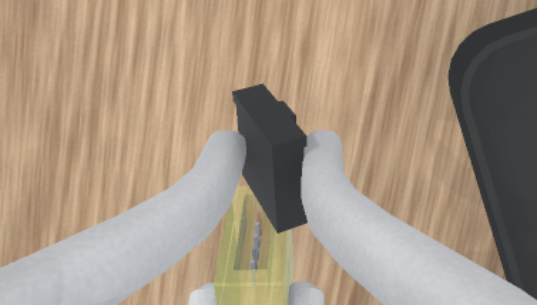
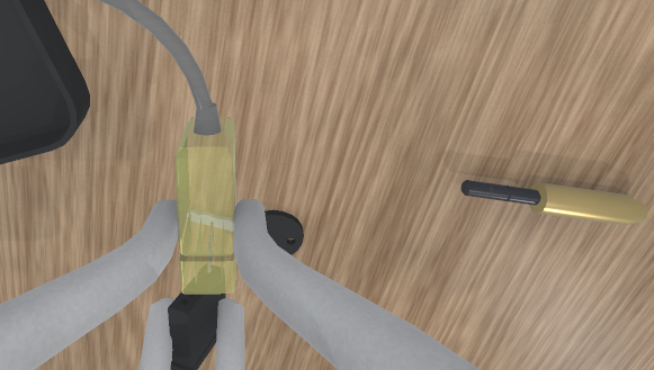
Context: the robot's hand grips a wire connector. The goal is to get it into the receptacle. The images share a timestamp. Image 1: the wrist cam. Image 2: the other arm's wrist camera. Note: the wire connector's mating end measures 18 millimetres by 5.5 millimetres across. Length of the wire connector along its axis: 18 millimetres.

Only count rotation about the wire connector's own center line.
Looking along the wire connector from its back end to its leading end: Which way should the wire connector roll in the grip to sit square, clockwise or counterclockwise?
Clockwise
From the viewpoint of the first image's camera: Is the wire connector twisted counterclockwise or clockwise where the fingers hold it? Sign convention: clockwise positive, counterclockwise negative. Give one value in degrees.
-26
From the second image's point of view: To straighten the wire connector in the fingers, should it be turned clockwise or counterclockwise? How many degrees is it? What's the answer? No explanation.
26° counterclockwise
